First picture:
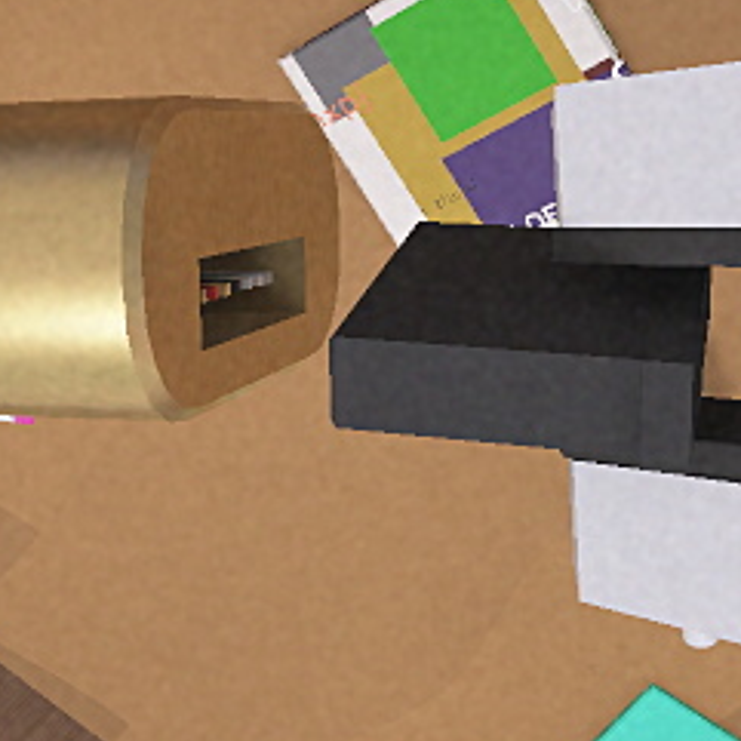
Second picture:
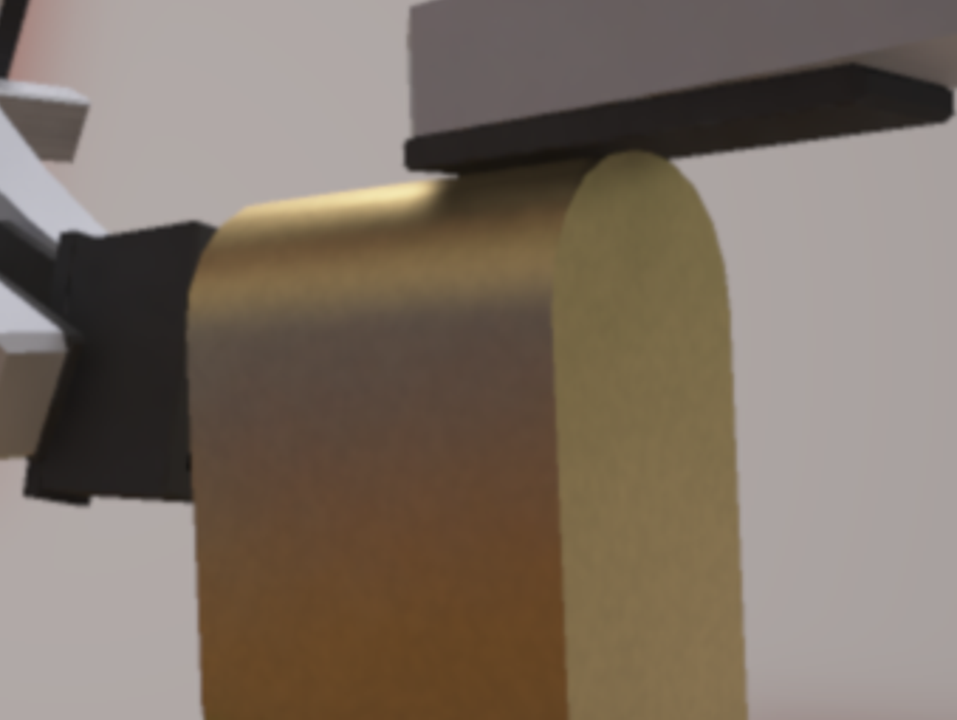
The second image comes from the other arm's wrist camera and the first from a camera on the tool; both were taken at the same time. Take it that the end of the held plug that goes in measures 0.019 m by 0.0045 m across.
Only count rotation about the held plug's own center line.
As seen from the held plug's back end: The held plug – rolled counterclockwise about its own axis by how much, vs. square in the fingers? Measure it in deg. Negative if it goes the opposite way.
13.1
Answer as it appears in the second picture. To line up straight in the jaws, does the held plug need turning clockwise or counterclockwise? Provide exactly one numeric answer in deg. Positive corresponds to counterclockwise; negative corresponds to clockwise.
13.1
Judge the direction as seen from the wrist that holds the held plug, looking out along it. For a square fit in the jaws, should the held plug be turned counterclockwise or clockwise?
Clockwise
